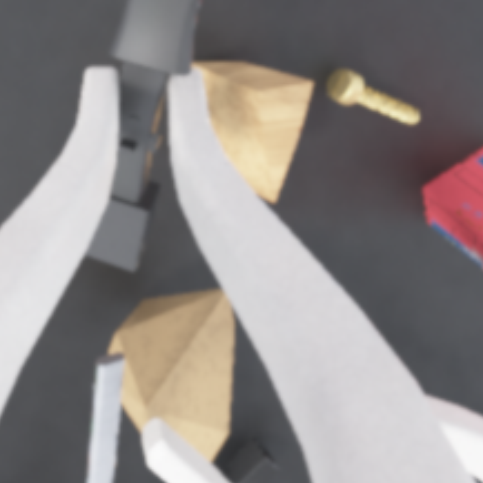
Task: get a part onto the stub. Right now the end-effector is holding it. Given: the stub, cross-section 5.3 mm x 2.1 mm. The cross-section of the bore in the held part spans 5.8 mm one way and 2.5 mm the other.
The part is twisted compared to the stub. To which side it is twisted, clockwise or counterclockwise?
Clockwise
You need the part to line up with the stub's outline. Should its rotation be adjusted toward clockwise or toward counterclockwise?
It should be adjusted toward counterclockwise.
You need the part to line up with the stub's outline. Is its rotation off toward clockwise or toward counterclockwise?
It's off toward clockwise.
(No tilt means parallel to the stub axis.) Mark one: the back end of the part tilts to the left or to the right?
right
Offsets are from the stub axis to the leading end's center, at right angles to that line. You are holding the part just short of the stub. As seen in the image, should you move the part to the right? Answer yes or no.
Yes
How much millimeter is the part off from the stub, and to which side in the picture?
2.0 mm to the left
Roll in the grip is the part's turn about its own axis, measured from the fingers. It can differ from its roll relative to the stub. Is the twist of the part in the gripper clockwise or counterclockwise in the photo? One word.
clockwise
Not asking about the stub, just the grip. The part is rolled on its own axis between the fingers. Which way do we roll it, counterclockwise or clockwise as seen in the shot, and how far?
Counterclockwise, 15°
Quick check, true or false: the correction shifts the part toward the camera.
True
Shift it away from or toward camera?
Toward
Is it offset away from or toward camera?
Away
